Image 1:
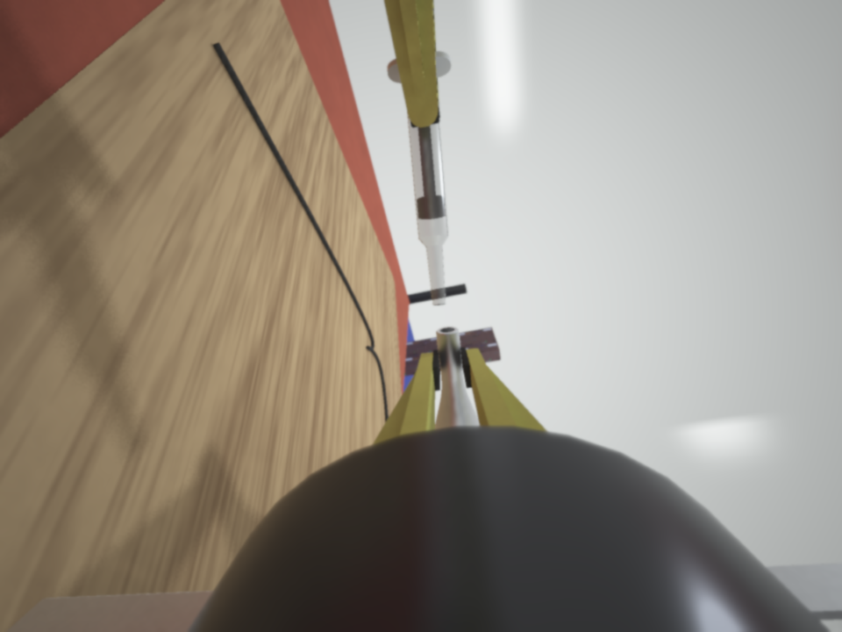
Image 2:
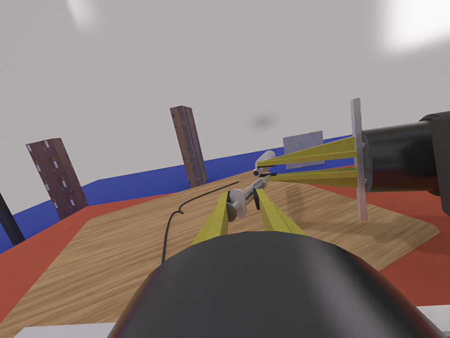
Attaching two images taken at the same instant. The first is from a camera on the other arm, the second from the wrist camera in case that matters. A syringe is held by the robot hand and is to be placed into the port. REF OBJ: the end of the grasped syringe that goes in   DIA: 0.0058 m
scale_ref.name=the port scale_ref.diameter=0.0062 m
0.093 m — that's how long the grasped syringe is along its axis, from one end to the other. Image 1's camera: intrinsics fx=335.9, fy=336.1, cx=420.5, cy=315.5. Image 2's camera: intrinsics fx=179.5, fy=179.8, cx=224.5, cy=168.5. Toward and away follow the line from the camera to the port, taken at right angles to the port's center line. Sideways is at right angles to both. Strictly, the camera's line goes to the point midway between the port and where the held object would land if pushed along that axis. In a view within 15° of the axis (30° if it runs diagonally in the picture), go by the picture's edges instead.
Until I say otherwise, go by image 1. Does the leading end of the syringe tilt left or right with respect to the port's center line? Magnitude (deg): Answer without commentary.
Left, 1°
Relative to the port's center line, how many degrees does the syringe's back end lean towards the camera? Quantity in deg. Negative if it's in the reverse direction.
-10
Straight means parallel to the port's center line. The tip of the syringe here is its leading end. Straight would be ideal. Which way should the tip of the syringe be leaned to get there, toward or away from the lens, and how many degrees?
Away from the lens, 10°
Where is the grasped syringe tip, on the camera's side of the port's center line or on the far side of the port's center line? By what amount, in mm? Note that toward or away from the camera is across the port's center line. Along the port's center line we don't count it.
Camera's side, 17 mm
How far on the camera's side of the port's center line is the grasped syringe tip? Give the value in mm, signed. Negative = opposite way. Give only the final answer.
17
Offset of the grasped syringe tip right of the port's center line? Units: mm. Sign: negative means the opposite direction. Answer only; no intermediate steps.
-2
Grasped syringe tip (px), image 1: (439, 304)
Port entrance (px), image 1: (447, 330)
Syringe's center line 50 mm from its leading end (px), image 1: (426, 155)
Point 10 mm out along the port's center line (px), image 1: (444, 306)
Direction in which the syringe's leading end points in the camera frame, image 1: [0.09, 0.99, 0.11]
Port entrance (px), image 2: (256, 173)
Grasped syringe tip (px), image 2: (269, 176)
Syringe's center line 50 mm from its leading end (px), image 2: (252, 191)
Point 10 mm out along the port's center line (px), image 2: (254, 175)
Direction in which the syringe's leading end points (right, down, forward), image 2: [0.49, -0.20, 0.85]
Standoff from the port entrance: 15 mm
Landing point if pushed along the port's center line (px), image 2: (270, 173)
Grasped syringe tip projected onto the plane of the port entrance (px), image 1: (443, 345)
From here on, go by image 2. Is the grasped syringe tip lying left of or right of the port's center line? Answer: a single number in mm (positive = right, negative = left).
14
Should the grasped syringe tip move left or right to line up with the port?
Left
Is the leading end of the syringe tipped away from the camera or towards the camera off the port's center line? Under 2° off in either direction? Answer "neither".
Towards
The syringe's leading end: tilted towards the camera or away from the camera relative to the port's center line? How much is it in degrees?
Towards, 5°
